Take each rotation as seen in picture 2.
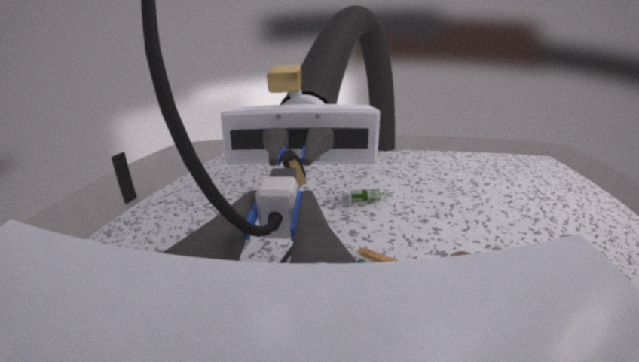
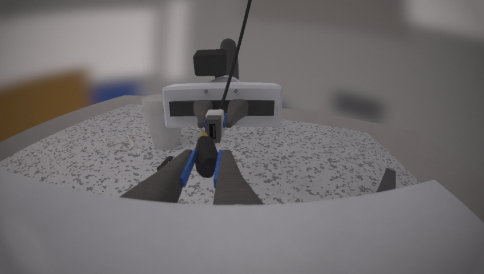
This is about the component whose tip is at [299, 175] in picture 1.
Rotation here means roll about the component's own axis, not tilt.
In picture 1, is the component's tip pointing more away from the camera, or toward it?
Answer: Toward
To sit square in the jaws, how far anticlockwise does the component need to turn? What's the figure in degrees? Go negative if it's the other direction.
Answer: 20
